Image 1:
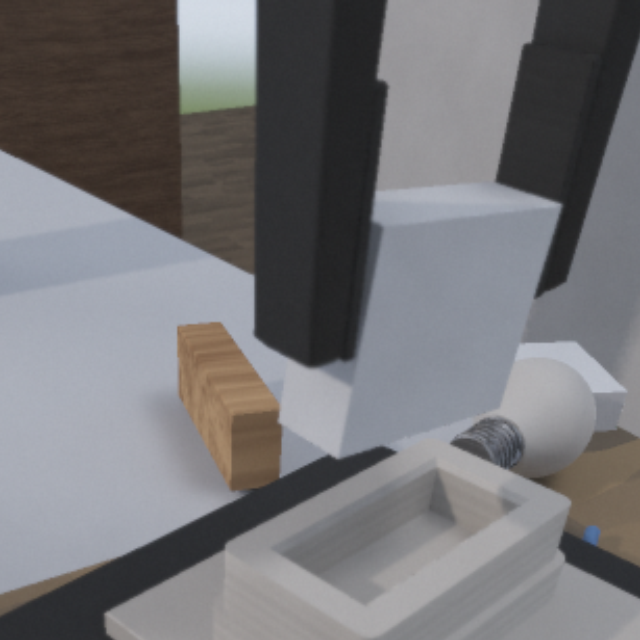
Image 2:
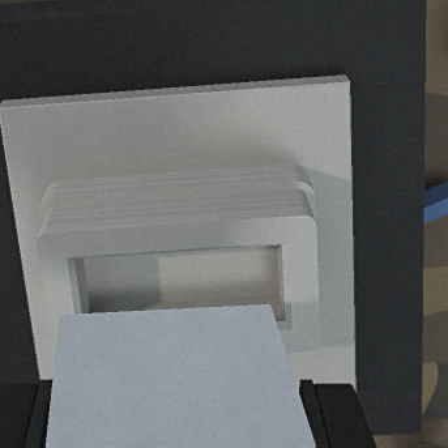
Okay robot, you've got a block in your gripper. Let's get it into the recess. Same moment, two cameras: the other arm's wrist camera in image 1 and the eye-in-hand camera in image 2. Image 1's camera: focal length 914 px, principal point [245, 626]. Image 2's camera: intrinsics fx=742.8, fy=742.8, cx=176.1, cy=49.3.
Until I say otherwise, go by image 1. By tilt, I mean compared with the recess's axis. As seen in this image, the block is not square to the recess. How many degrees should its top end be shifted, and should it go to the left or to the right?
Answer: 5 degrees, to the left
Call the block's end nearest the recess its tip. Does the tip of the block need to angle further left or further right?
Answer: Further right
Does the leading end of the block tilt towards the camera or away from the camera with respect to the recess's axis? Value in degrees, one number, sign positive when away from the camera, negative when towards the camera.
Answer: -3
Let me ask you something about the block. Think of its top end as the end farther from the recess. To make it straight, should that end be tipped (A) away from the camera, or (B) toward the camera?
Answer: B
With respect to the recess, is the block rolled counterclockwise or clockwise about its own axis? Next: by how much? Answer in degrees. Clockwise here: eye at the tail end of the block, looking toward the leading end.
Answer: Clockwise, 5°
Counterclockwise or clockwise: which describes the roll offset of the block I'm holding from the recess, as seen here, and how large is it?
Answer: Clockwise, 5°.
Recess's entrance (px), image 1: [405, 522]
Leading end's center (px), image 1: [393, 415]
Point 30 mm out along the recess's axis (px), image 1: [430, 373]
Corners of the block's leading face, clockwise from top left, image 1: [278, 422], [440, 379], [499, 409], [337, 460]
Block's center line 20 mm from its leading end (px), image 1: [420, 302]
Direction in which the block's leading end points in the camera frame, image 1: [-0.11, 0.78, 0.61]
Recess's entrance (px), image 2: [181, 293]
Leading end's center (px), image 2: [166, 339]
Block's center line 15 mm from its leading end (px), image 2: [171, 394]
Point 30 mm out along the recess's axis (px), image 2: [180, 386]
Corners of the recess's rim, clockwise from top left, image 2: [73, 262], [282, 248], [286, 324], [83, 337]
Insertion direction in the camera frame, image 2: [0.01, -0.27, 0.96]
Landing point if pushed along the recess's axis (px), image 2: [168, 278]
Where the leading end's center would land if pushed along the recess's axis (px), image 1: [379, 518]
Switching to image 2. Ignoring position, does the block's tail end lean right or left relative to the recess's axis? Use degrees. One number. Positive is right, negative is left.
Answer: 5
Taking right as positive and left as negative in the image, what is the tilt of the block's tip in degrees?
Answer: -5°
